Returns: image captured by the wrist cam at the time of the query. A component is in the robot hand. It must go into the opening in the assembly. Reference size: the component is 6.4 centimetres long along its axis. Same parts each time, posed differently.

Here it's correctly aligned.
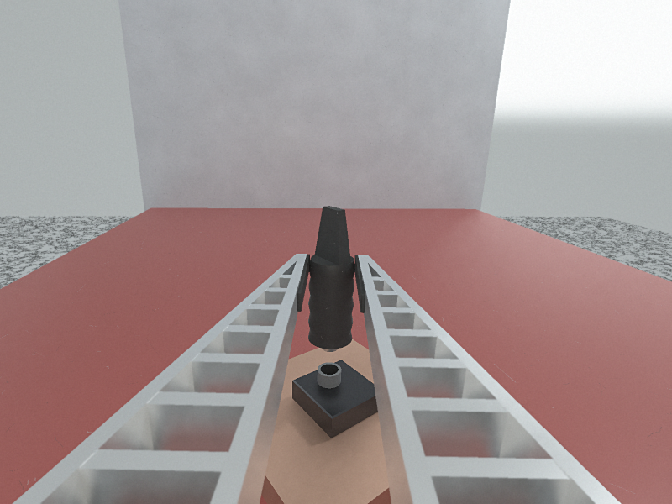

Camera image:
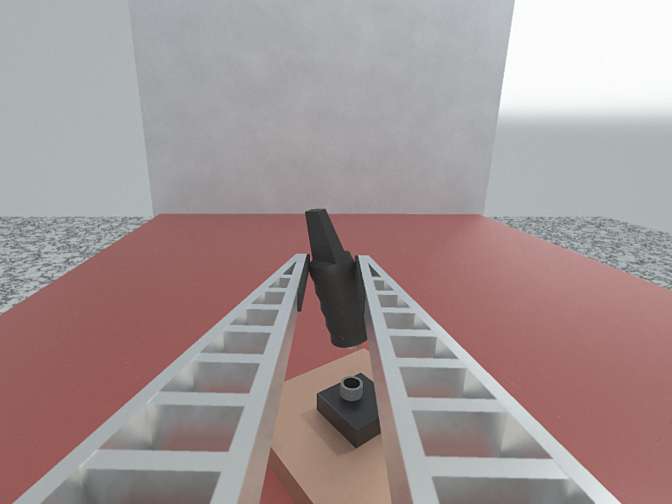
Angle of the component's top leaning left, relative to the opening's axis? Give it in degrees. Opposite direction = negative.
+17
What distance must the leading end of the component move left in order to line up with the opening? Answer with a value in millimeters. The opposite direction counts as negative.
+1
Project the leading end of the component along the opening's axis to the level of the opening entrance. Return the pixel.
(352, 394)
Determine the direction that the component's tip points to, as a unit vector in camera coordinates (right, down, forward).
[0.27, 0.92, 0.28]
